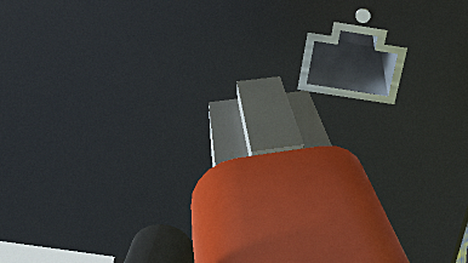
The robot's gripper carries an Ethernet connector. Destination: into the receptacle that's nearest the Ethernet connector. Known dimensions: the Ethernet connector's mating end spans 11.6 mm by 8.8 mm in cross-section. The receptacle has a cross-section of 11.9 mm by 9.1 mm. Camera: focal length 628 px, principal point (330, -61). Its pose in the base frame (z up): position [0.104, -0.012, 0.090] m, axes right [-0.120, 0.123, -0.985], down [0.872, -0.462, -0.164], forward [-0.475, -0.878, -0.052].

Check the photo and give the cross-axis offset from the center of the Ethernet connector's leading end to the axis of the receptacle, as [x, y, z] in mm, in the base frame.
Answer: [-0.3, 0.3, -11.5]
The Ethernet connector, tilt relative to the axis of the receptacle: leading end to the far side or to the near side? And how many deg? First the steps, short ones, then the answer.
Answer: If it were straight, the Ethernet connector would be seen about 34° from end-on
It's seen about 31° from end-on
Its rear end leans 34 - 31 = 3° to the near side, so its leading end points to the far side
So: Far side, 3°
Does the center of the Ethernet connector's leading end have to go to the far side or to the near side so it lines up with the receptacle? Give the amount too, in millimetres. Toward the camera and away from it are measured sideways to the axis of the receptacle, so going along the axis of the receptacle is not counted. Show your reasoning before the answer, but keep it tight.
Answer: Leading end at (259, 120), receptacle at (351, 68)
Gap along the axis ≈ 15.0 mm
Pushed straight in, it lands at (271, 58)
Its miss has a component of 5.6 px to the near side
Scale that way ≈ 6.33 px/mm
Offset = 5.6 / 6.33 = 0.9 mm
So: Far side, 0.9 mm
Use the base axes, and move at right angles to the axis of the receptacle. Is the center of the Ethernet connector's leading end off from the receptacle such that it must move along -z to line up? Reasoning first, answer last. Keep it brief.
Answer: Move right ≈ 11.4 mm, along [-0.08, 0.08, -0.99]
Move to the far side ≈ 0.9 mm, along [0.69, -0.71, -0.11]
z: 11.4 × -0.99 + 0.9 × -0.11 = -11.4 mm
So: Yes
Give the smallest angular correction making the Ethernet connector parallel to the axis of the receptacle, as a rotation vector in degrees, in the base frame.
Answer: [9, -9, -5]
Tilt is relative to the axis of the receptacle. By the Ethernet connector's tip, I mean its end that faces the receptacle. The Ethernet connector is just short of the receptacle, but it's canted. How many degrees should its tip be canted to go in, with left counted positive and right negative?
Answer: -13°
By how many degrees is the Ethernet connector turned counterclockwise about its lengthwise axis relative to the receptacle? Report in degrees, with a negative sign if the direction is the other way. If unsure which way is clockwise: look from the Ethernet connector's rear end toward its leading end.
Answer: 10
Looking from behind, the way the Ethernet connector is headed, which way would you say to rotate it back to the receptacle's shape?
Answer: Clockwise.
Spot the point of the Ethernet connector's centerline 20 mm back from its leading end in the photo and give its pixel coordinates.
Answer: (289, 236)
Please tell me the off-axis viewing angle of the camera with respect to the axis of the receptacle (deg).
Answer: 29°
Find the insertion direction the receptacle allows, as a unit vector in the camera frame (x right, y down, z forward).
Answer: [0.00, -0.30, 0.95]
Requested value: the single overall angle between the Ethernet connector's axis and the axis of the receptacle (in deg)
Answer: 14°
